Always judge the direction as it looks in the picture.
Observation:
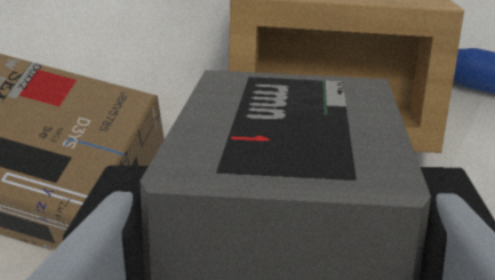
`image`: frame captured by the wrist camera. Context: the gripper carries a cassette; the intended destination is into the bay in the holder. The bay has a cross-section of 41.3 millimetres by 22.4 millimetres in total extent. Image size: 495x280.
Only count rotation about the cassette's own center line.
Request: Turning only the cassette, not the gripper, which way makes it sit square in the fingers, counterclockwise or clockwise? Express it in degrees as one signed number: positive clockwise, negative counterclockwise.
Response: -2
